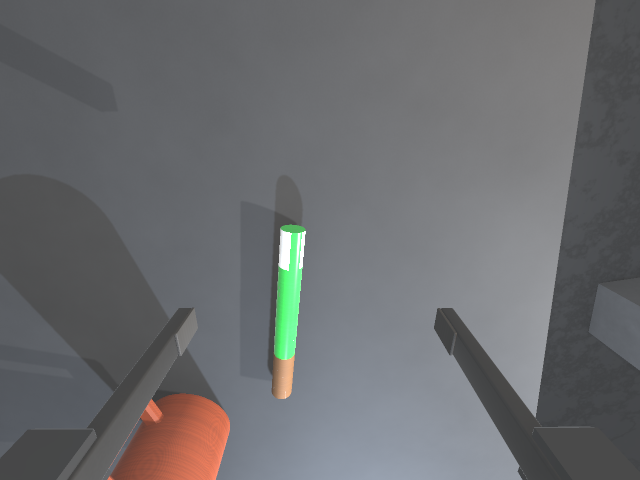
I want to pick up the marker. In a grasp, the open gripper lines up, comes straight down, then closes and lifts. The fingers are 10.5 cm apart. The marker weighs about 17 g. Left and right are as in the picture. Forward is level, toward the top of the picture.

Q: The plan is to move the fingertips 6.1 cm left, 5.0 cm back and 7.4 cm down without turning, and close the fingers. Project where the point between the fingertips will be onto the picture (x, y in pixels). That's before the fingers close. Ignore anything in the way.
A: (234, 313)

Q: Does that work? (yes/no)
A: yes
